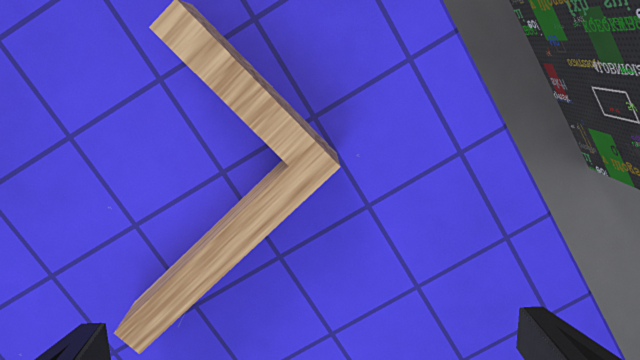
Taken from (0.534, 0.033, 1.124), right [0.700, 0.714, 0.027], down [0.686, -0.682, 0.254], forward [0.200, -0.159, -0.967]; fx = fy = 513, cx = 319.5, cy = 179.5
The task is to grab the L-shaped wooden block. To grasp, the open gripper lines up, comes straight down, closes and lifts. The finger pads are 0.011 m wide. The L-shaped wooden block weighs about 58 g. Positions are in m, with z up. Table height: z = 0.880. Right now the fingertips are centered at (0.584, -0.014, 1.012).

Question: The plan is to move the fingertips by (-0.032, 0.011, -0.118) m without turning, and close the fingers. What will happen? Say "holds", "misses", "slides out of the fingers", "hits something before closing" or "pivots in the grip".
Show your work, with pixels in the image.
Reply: Open fingertips: (166, 135) and (388, 128)
Their height above the table: 0.014 m
Way in: clear.
The fingers overlap it by 0.016 m from their tips.
Width at the pads: 0.030 m
Once gripped, the pads press on it head-on.
Weight: about 58 g
Center of mass: (231, 184), 0.036 m horizontally from the middle of where it's gripped
The pads can hold that.
Answer: holds

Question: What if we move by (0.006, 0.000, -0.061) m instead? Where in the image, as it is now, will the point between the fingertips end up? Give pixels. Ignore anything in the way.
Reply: (324, 253)

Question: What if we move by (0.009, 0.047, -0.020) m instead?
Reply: (458, 206)
